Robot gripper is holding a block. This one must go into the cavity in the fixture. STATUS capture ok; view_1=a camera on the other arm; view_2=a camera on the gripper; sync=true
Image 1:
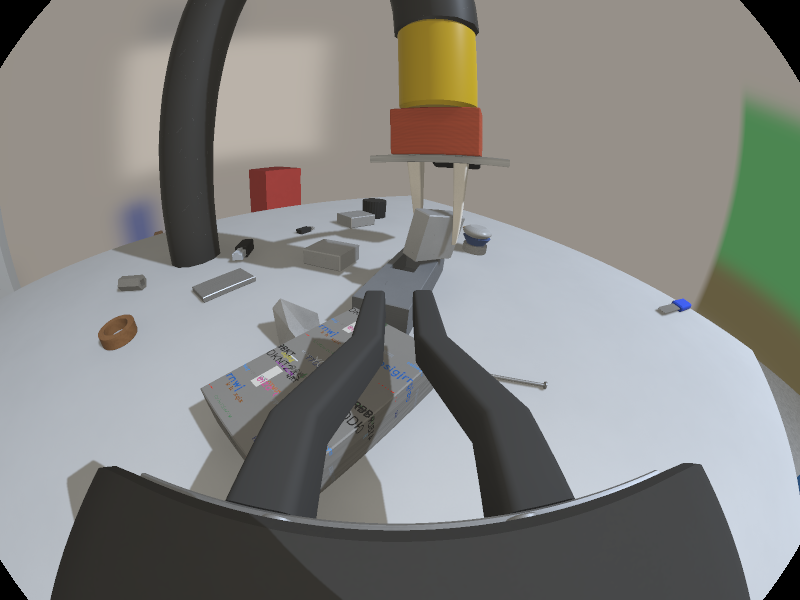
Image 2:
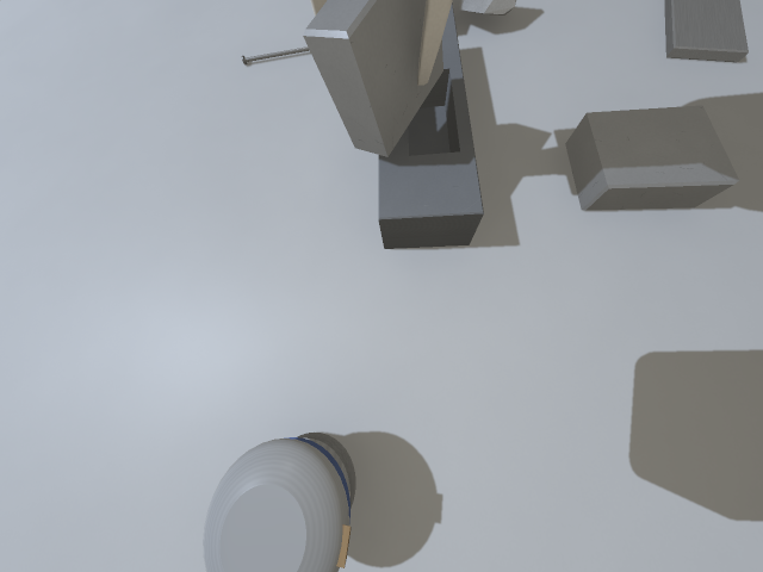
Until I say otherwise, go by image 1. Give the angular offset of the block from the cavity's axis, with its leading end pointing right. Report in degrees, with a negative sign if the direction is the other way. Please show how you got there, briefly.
Leading end at (427, 256)
30 mm back along its center line: (438, 222)
If it were straight, that would be at (432, 221)
The difference has a component of 6.5 px right
At about 1.26 px/mm, that's 6.5 / 1.26 = 5.2 mm
Its tail end leans asin(5.2 / 30) = 10° that way, so its leading end points left
Answer: -10
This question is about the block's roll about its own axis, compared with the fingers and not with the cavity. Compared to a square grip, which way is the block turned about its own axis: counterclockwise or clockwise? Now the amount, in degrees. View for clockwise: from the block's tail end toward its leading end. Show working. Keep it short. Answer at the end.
Across its leading end, its midline runs from (422, 252) to (433, 259)
Square in the fingers, that would run from (419, 253) to (435, 259)
So it's rolled about 32° clockwise
Answer: 32° clockwise
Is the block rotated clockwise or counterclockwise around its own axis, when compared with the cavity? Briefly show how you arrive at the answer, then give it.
Across its leading end, its midline runs from (422, 252) to (433, 259)
Matched to the cavity, that would run from (419, 253) to (435, 259)
So it's rolled about 32° clockwise
Answer: clockwise
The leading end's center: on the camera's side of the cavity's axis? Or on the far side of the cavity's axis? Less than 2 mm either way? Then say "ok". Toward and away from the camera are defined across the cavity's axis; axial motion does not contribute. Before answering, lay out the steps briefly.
Image 1: leading end at (427, 256), cavity at (410, 260)
Image 2: leading end at (399, 111), cavity at (430, 109)
Let g be the gap along the axis, d the offset away from image 1's camera, and s the offset to the right in image 1
s ≈ 13.7 mm
In image 1 it looks 5.2 mm out along the axis: 0.93 g + 0.36 d - 0.01 s = 5.2
In image 2 it looks -0.6 mm out along the axis: 0.8 g - 0.57 d - 0.2 s = -0.6
Solving: g = 4.7 mm, d = 2.8 mm
Answer: far side
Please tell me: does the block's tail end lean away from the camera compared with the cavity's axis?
no
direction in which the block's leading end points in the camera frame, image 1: [-0.24, 0.79, 0.56]
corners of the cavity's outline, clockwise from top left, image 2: (405, 73), (449, 68), (460, 151), (409, 155)
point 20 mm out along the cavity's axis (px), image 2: (435, 53)
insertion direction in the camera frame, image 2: [0.10, 0.32, 0.94]
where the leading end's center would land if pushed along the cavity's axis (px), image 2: (400, 122)
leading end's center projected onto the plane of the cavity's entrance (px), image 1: (426, 261)
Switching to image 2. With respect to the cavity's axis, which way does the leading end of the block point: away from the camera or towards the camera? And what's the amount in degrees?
1° away
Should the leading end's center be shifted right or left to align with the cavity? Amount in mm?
12.4 mm right
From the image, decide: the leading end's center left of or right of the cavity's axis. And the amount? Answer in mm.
12.4 mm left
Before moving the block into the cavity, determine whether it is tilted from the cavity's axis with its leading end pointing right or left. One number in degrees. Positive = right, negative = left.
10
